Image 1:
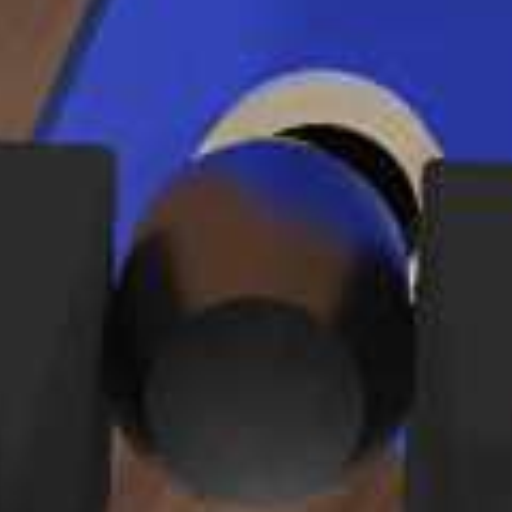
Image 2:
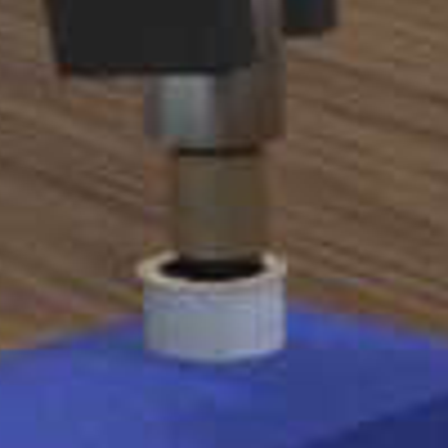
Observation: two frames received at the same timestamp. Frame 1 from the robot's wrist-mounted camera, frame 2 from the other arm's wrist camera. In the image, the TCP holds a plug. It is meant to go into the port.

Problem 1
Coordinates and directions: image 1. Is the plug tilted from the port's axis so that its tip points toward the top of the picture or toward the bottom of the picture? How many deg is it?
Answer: 0°
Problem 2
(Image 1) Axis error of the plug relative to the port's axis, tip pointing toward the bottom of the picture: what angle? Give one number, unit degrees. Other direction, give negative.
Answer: 0
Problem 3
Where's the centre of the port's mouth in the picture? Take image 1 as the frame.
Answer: (318, 222)
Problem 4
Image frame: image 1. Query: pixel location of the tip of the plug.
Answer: (271, 223)
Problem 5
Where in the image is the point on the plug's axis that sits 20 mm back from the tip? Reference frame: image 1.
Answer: (263, 308)
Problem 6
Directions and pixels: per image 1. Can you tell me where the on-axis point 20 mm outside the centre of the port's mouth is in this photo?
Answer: (315, 310)
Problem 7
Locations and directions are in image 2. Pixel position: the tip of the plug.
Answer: (221, 260)
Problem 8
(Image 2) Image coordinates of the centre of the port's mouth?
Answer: (212, 268)
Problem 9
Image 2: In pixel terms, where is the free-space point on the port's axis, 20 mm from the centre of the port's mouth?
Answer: (202, 81)
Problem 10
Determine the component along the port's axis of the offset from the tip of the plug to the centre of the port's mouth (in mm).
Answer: 0.2
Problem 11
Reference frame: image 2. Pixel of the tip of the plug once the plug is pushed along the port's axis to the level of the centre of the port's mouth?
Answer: (221, 262)
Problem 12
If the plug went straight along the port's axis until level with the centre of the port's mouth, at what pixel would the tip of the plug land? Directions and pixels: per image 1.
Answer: (271, 222)
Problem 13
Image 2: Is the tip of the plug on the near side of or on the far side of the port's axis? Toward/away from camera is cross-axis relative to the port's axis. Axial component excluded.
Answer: far side
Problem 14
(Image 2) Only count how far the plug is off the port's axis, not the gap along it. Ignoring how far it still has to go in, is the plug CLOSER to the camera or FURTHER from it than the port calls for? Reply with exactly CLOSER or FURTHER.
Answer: FURTHER
